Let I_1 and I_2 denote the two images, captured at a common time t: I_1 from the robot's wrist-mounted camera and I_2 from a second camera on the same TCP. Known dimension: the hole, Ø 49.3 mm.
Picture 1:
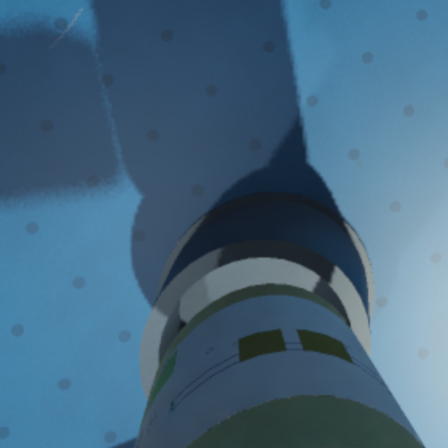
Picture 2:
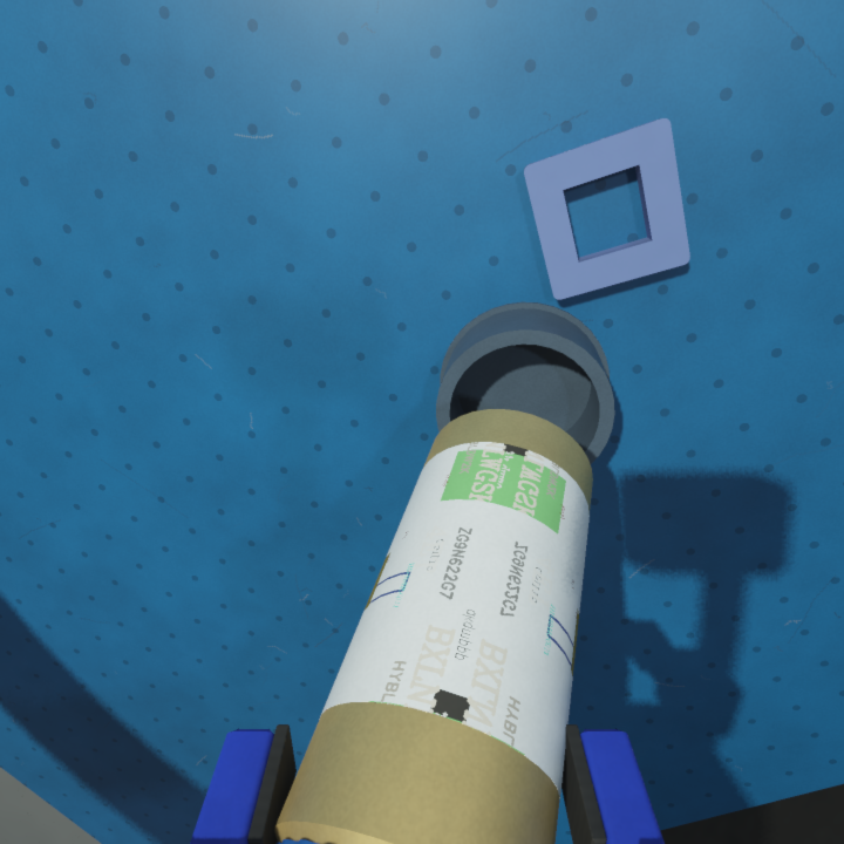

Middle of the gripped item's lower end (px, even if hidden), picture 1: [260, 396]
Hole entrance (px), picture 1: [257, 352]
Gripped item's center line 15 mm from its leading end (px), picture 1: [263, 420]
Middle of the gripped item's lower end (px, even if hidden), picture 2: [509, 468]
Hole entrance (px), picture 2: [523, 415]
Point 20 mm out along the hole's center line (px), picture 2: [523, 442]
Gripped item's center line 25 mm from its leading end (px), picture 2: [493, 533]
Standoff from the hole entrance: 27.0 mm
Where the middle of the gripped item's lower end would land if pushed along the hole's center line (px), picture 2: [511, 428]
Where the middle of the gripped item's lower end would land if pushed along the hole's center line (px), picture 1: [271, 331]
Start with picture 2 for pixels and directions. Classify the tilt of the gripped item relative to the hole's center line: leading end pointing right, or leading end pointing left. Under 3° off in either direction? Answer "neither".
Right
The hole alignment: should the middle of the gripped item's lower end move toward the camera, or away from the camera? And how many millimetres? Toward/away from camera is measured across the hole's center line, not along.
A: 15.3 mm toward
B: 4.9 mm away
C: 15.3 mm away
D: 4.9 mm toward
D
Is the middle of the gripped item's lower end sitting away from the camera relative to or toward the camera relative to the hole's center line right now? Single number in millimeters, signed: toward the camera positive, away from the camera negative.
-4.9
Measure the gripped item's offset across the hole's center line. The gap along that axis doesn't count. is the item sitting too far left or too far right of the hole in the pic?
too far left
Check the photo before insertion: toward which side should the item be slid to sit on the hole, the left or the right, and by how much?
The right, 3.9 mm
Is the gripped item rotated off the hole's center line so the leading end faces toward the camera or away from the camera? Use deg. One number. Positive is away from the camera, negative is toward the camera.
-15
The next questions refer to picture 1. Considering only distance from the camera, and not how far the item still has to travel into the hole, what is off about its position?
It is too close to the camera
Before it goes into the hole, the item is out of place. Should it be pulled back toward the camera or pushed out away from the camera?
Pushed out
